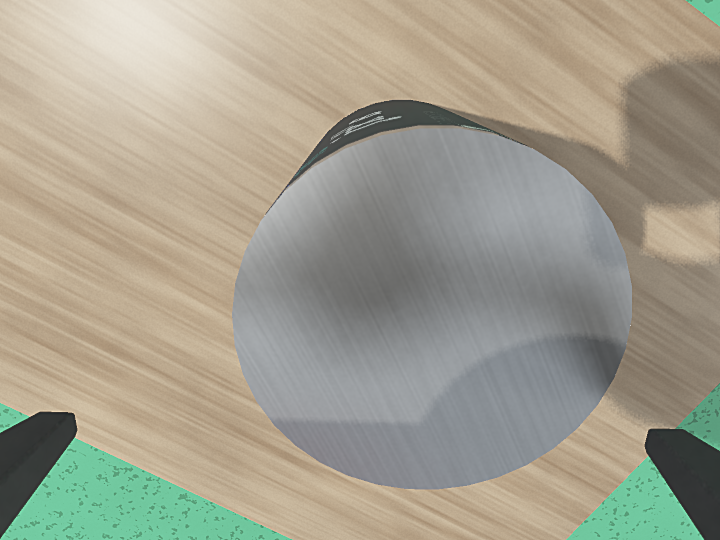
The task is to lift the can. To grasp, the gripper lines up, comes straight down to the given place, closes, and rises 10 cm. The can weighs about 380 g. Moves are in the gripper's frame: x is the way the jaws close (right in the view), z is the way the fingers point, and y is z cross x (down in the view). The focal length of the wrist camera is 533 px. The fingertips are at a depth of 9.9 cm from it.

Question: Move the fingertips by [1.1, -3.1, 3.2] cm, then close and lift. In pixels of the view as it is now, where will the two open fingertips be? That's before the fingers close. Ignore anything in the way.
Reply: [175, 220] and [653, 232]

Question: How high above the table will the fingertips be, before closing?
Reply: 8.5 cm

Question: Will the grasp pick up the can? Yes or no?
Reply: Yes

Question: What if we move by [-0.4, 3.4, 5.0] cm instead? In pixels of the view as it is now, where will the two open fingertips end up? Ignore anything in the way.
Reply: [168, 415] and [526, 425]

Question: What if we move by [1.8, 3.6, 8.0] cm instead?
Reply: [261, 369] and [564, 377]

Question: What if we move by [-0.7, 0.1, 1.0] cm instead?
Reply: [66, 396] and [586, 410]
